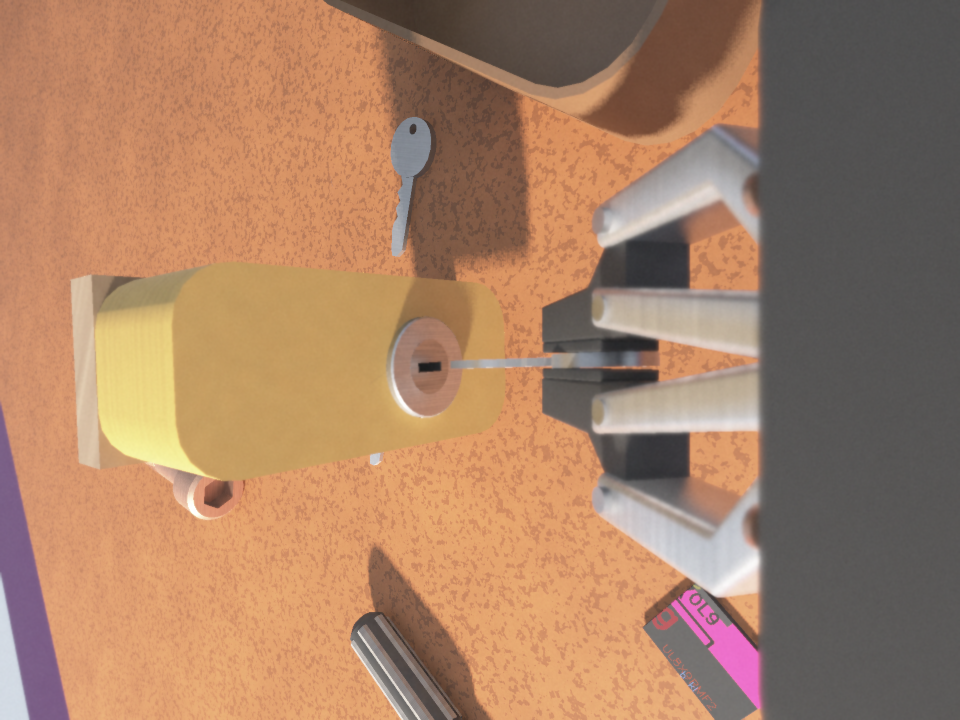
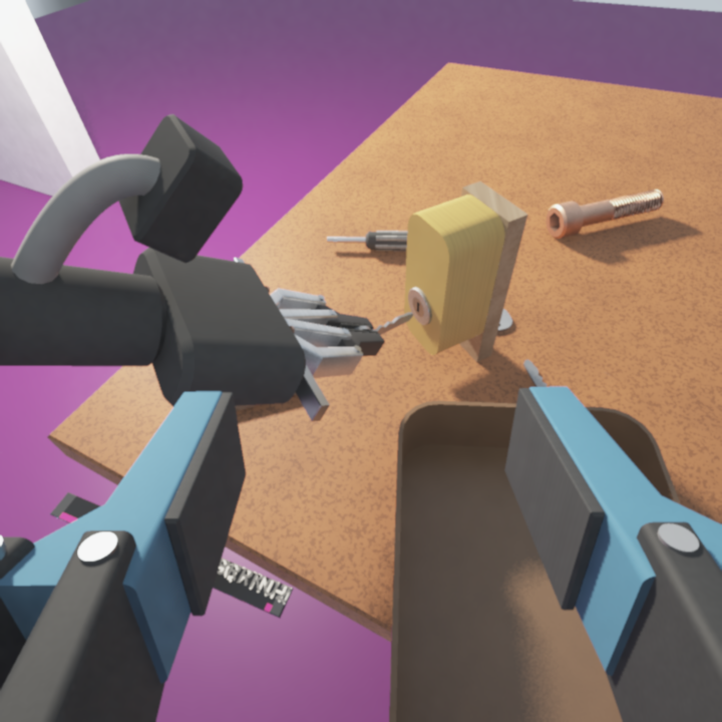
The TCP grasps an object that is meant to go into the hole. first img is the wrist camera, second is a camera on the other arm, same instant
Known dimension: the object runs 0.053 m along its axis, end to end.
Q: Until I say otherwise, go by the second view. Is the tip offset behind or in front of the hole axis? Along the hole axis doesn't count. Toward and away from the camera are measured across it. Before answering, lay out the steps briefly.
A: The second view: tip at (412, 314), hole at (418, 307)
The first view: tip at (453, 364), hole at (429, 367)
Let g be the gap along the axis, d the offset away from the second view's camera, and s the offset downward in the second view
s ≈ 2.8 mm
In the second view it looks 5.4 mm out along the axis: 0.9 g + 0.43 d = 5.4
In the first view it looks -0.6 mm across the axis (down is positive): 0.61 d - 0.79 s = -0.6
Solving: g = 4.7 mm, d = 2.6 mm
=> Behind
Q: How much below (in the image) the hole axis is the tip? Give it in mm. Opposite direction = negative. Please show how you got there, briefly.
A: Tip at (412, 314), hole at (418, 307)
Gap along the axis ≈ 4.8 mm
Pushed straight in, it lands at (418, 311)
Its miss has a component of 4.2 px toward the bottom of the picture
Scale that way ≈ 1.51 px/mm
Offset = 4.2 / 1.51 = 2.8 mm
=> 2.8
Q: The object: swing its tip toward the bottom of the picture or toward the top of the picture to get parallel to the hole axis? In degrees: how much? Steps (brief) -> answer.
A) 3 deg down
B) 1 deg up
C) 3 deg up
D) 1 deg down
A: Tip at (412, 314)
20 mm back along its center line: (386, 326)
If it were straight, that would be at (386, 325)
The difference has a component of 1.8 px toward the bottom of the picture
At about 1.53 px/mm, that's 1.8 / 1.53 = 1.2 mm
Its tail end leans asin(1.2 / 20) = 3° that way, so its tip points toward the top of the picture
=> A
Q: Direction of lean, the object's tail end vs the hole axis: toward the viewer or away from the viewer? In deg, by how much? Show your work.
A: If it were straight, the object would be seen about 66° from end-on
It's seen about 67° from end-on
Its tail end leans 67 - 66 = 1° away from the viewer, so its tip points toward the viewer
=> 1 deg away
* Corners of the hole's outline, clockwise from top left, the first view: (418, 362), (441, 361), (441, 371), (418, 372)
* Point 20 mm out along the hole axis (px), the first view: (490, 367)
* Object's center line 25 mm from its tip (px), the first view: (537, 362)
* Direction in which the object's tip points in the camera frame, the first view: [-0.79, 0.03, 0.61]
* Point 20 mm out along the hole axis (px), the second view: (392, 317)
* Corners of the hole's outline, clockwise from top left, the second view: (417, 301), (419, 303), (418, 312), (416, 310)
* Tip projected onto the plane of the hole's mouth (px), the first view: (440, 364)
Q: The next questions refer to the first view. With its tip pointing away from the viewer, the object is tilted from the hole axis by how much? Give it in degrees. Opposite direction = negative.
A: -3
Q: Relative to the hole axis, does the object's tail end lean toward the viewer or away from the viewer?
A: Away
